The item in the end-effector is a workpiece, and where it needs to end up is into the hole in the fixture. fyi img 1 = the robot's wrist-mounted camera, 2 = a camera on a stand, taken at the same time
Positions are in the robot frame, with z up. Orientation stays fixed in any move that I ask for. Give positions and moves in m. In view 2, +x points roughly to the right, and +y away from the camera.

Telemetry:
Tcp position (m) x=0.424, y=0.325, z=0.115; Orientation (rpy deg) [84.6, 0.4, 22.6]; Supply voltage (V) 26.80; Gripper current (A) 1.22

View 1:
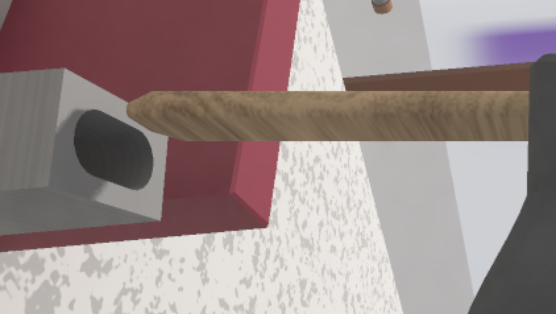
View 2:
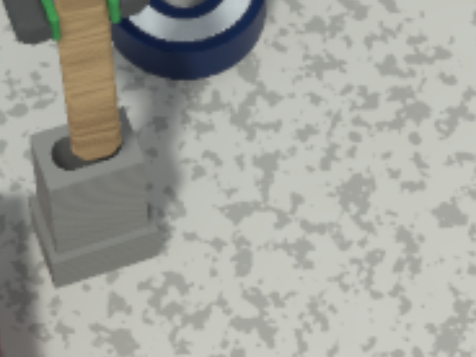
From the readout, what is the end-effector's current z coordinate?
0.115 m
